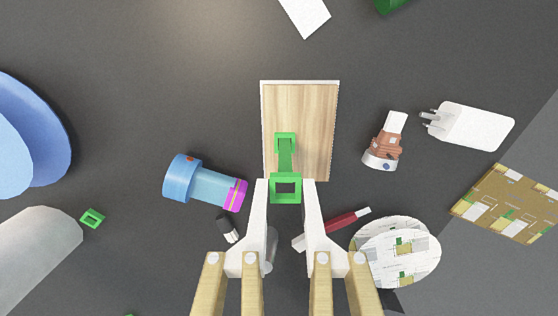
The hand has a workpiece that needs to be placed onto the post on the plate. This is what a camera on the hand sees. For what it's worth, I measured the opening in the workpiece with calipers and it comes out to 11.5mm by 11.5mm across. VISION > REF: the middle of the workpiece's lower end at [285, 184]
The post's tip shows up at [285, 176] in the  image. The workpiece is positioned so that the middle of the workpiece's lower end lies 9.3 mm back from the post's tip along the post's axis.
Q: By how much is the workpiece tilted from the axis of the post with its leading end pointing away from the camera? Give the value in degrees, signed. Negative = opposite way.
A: 0
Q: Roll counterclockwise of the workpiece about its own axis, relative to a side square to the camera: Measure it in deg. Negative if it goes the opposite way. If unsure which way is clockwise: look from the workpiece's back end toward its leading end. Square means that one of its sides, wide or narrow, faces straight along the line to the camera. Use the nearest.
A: -1
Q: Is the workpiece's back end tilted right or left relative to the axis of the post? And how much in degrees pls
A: 0°
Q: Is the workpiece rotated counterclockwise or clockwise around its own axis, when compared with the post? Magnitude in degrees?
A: 0°
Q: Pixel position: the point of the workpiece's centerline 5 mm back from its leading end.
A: [285, 189]
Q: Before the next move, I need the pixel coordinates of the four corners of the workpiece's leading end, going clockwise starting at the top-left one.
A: [269, 171], [301, 171], [299, 197], [270, 197]
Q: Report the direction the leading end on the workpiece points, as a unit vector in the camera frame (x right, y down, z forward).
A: [0.00, -0.42, 0.91]
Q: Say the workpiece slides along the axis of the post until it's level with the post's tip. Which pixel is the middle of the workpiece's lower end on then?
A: [285, 176]
